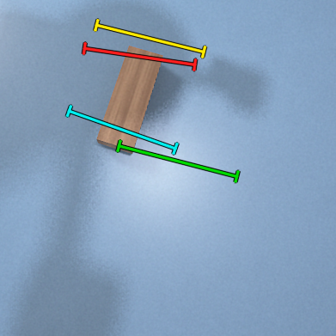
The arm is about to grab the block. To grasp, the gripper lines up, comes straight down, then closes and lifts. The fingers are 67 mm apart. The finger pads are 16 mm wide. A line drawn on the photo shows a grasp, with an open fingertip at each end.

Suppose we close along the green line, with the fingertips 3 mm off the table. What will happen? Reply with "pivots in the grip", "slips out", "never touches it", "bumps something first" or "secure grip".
bumps something first
